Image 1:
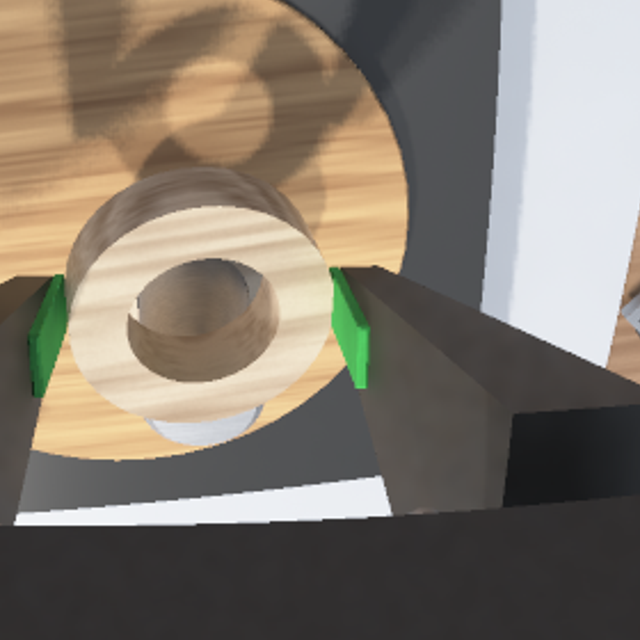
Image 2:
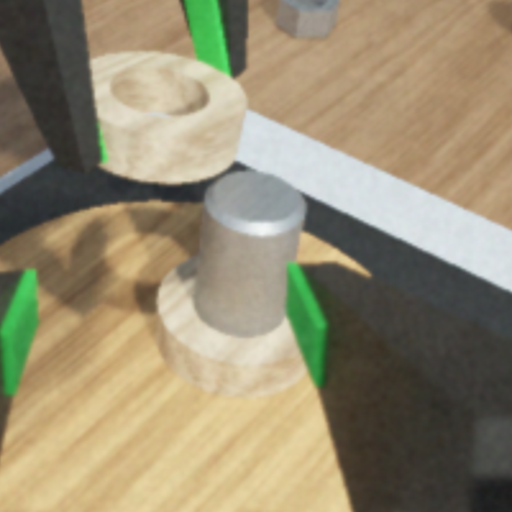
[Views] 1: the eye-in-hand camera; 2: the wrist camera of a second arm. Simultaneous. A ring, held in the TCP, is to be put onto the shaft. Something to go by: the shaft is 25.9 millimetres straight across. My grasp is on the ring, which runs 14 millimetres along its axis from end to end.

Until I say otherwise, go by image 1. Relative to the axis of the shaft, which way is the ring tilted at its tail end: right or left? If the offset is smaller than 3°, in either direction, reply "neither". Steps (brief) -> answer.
Leading end at (191, 278)
10 mm back along its center line: (200, 311)
If it were straight, that would be at (194, 311)
The difference has a component of 5.9 px right
At about 5.8 px/mm, that's 5.9 / 5.8 = 1.0 mm
Its tail end leans asin(1.0 / 10) = 6° that way, so its leading end points left
=> Right

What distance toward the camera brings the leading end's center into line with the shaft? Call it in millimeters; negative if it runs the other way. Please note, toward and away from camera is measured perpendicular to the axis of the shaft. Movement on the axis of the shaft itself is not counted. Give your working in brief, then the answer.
Image 1: leading end at (191, 278), shaft at (203, 407)
Image 2: leading end at (153, 136), shaft at (256, 196)
Let g be the gap along the axis, d the offset away from image 1's camera, and s the offset to the right in image 1
s ≈ 0.2 mm
In image 1 it looks -23.3 mm out along the axis: 0.67 g + 0.74 d = -23.3
In image 2 it looks 12.0 mm out along the axis: 0.8 g - 0.29 d + 0.52 s = 12.0
Solving: g = 2.6 mm, d = -33.8 mm
=> -33.8
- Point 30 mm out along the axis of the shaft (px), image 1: (214, 517)
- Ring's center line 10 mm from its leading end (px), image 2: (158, 103)
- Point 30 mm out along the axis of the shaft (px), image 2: (271, 94)
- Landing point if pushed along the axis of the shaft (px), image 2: (153, 144)
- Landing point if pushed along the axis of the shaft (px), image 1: (190, 270)

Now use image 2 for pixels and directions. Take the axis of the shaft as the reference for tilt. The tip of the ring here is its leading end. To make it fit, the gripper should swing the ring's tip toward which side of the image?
Right

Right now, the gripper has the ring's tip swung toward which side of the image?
Left
